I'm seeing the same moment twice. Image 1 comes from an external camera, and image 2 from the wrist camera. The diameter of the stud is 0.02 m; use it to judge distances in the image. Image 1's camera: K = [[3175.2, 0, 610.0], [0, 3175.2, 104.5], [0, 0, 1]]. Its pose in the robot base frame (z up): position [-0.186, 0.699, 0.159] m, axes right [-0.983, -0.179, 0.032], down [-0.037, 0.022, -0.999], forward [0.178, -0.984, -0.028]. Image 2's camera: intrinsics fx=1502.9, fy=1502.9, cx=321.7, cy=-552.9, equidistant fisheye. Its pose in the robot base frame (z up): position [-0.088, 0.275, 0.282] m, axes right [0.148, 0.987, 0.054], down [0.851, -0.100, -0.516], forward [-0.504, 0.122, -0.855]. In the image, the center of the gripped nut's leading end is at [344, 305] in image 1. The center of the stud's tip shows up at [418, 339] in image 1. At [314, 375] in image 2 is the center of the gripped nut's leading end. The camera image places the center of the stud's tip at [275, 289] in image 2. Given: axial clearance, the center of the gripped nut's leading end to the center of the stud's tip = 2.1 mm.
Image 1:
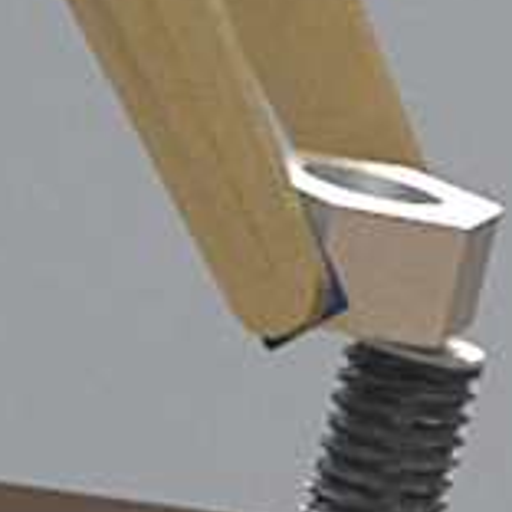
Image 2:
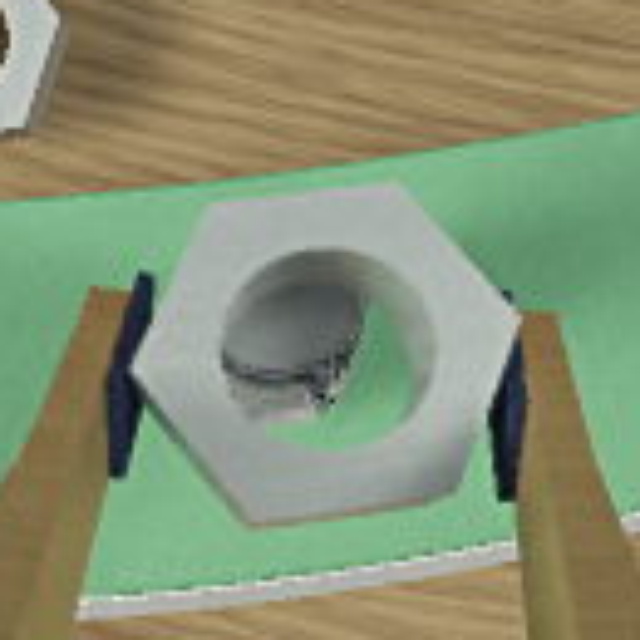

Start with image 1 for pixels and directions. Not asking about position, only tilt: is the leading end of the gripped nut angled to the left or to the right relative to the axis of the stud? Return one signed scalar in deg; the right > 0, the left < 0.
0.7

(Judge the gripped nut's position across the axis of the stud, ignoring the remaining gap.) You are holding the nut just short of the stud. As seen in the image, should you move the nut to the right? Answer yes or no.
Yes

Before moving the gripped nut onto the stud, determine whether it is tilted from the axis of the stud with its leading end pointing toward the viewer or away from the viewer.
Away
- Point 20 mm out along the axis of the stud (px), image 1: [454, 197]
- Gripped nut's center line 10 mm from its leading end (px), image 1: [361, 235]
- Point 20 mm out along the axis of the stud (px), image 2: [274, 247]
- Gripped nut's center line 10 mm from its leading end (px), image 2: [322, 359]
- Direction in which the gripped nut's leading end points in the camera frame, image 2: [-0.09, 0.70, 0.71]
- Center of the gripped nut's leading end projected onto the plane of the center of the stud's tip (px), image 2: [313, 378]
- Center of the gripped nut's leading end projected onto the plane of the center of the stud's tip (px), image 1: [341, 319]

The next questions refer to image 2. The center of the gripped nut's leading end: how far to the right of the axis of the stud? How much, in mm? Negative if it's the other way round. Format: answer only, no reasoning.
4.1

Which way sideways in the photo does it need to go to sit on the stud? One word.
left
